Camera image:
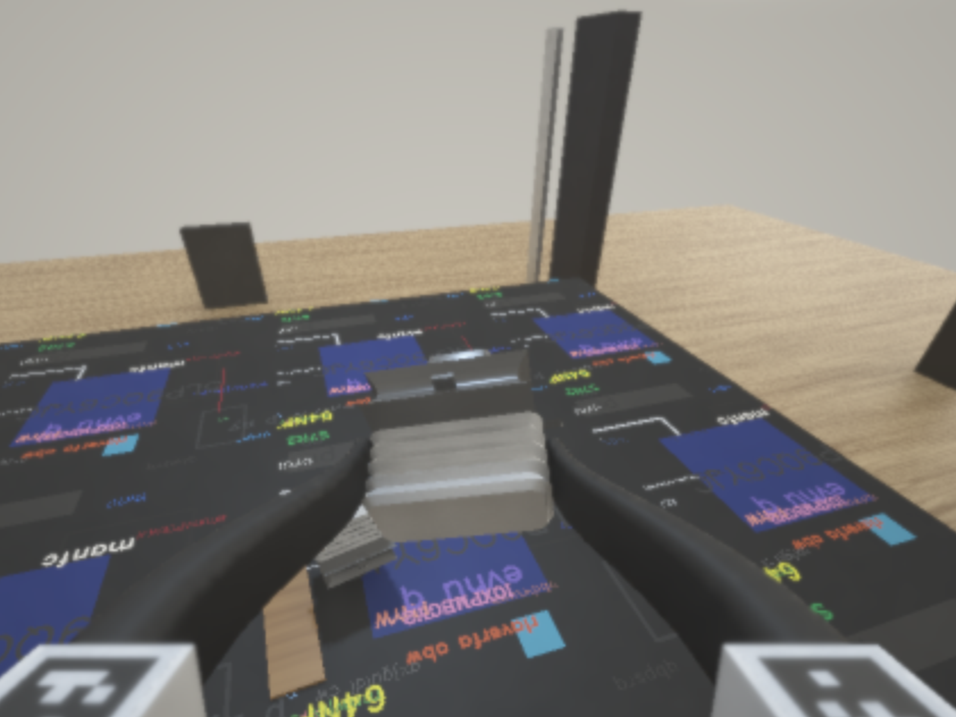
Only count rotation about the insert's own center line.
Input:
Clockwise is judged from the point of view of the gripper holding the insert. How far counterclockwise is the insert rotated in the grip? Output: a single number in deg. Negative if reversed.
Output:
+11
